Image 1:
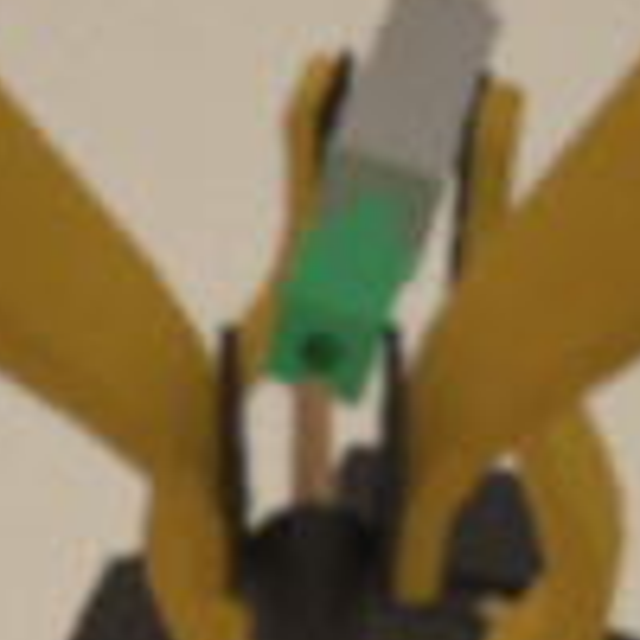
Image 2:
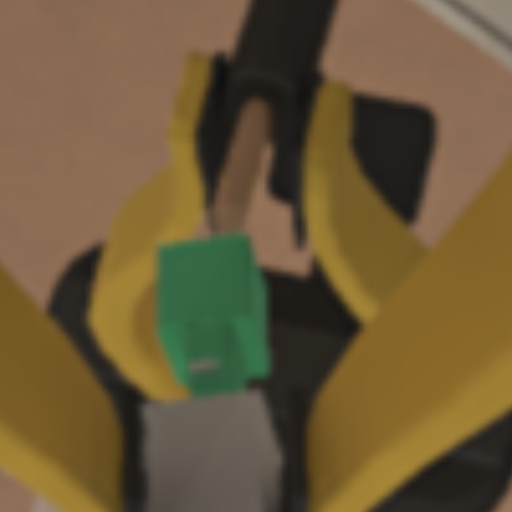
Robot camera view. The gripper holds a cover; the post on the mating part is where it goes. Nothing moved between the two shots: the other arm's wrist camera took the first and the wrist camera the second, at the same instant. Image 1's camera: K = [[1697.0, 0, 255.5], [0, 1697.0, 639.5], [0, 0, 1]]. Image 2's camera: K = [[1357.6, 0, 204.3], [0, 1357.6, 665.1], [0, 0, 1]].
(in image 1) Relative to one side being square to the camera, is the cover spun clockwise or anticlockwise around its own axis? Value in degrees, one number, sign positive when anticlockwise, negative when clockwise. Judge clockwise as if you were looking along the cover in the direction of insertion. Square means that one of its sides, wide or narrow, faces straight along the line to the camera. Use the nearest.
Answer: -3.8

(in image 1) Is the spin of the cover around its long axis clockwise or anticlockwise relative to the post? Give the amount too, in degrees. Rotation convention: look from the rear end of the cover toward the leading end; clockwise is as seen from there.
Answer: Anticlockwise, 11.0 degrees

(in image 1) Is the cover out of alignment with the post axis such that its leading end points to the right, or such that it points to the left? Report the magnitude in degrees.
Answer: Left, 15.3 degrees

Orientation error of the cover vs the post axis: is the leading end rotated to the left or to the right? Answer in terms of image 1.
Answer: Left

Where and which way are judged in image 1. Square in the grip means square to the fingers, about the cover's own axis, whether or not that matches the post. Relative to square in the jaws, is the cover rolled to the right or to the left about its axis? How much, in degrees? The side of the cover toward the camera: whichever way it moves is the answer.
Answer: Right, 11.0 degrees

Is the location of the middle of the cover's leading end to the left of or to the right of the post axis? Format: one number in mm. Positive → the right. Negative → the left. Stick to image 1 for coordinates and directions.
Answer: 1

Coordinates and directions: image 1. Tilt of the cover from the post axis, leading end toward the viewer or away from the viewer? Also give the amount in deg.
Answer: Toward, 1.3 degrees

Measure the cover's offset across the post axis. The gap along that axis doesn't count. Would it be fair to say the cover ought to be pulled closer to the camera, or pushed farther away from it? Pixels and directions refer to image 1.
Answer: pulled

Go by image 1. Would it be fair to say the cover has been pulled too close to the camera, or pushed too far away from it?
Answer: pushed
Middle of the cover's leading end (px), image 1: (319, 354)
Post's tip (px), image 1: (311, 394)
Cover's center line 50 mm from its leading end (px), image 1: (424, 80)
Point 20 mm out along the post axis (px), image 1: (311, 259)
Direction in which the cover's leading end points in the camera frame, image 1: [-0.28, 0.77, -0.57]
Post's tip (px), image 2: (225, 225)
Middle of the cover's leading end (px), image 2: (212, 269)
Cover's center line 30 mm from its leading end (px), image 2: (214, 480)
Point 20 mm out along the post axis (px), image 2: (186, 352)
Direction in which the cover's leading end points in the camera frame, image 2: [-0.01, -0.94, 0.35]
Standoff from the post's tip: 10 mm
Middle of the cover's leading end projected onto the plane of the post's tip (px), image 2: (232, 204)
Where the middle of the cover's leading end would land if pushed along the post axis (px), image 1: (320, 424)

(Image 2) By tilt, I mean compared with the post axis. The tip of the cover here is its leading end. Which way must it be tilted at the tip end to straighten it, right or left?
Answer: right

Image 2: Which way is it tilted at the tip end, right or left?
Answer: left
